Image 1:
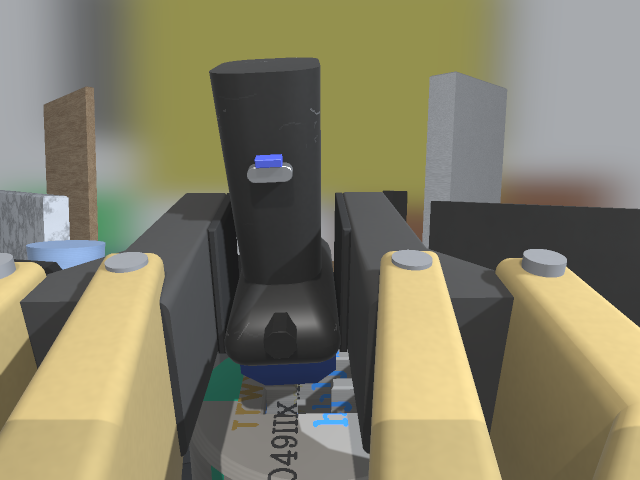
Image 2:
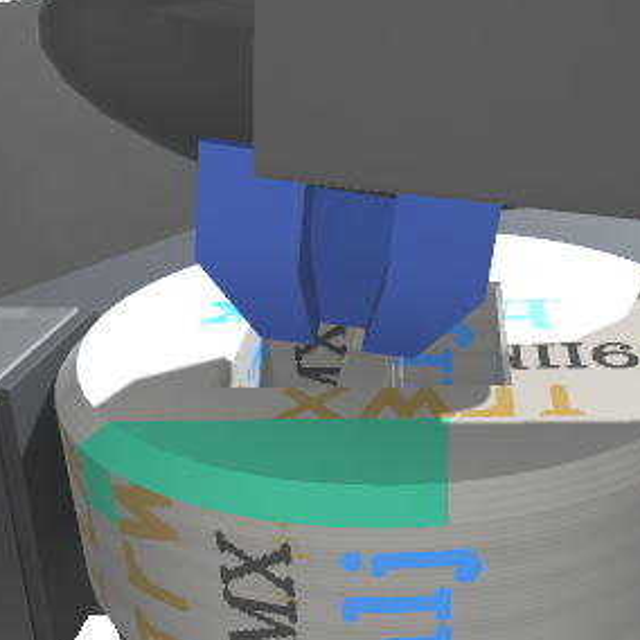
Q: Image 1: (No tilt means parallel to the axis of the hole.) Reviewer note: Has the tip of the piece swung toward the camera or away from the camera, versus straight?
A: The tip has swung 9° away from the camera.

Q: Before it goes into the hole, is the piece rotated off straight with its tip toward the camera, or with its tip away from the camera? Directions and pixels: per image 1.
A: It's rotated with its tip away from the camera.

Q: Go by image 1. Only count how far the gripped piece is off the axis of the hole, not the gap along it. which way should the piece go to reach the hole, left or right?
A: right

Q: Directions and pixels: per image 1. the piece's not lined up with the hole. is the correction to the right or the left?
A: to the right

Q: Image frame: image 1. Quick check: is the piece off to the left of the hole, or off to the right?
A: It's off to the left.

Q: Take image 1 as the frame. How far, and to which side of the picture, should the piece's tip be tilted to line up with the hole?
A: 3° to the left

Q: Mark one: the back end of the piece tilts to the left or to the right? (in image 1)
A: left

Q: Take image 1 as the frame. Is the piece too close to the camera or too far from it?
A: Too far

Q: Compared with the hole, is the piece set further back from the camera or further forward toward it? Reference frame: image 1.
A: Further back
